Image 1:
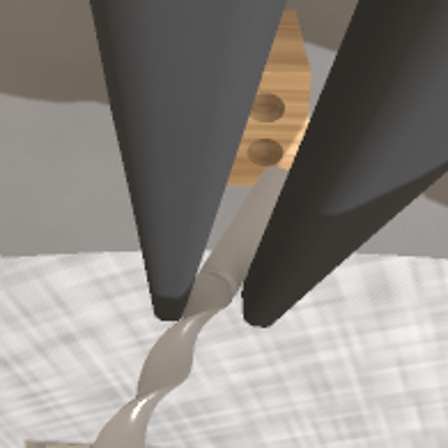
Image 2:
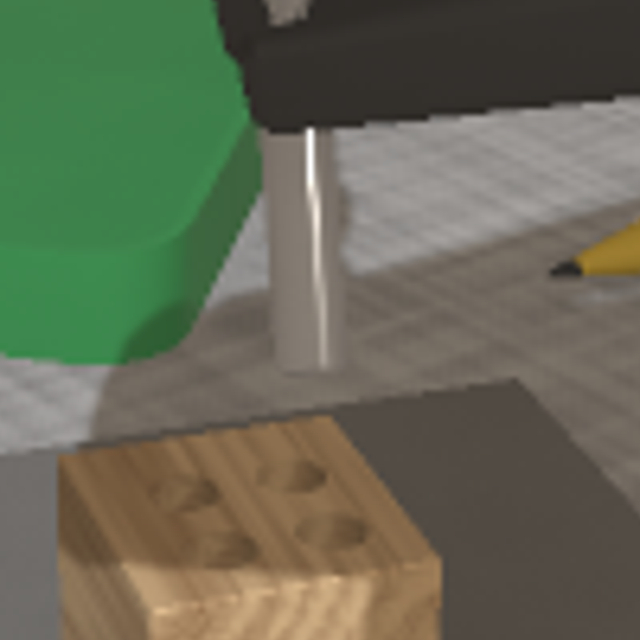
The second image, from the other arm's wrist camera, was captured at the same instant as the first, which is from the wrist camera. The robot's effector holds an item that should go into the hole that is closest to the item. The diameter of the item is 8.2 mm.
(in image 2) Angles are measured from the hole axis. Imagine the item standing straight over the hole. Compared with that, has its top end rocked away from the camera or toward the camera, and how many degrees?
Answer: Away from the camera, 23 degrees.
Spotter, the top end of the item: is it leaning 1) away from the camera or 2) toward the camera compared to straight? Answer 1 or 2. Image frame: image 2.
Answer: 1
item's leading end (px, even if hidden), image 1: [280, 179]
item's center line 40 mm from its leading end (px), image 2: [288, 14]
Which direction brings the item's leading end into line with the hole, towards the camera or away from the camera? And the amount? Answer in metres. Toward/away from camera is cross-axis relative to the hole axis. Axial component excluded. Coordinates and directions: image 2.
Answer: away, 0.0025 m
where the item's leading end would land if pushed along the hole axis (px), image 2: [307, 541]
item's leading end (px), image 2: [313, 373]
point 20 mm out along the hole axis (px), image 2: [337, 382]
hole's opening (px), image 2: [331, 531]
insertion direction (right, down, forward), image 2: [-0.12, 0.86, 0.49]
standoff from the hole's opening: 0.0224 m
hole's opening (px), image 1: [265, 108]
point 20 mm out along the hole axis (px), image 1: [273, 160]
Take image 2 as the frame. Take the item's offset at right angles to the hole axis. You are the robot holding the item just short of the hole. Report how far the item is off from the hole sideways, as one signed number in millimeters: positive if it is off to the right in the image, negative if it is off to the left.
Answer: -2.8 mm
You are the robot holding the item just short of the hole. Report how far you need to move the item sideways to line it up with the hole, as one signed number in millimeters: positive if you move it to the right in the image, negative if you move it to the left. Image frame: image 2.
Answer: +2.8 mm
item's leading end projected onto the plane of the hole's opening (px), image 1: [271, 119]
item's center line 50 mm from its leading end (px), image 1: [189, 329]
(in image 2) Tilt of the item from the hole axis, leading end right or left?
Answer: right
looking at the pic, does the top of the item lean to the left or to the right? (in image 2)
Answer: left
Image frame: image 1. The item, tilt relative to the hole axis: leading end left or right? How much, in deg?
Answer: right, 23°
